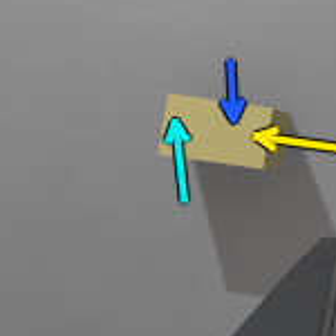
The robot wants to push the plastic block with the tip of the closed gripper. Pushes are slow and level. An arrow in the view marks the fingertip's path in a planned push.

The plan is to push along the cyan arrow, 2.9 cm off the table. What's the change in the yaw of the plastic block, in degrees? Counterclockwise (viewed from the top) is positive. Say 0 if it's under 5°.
-33
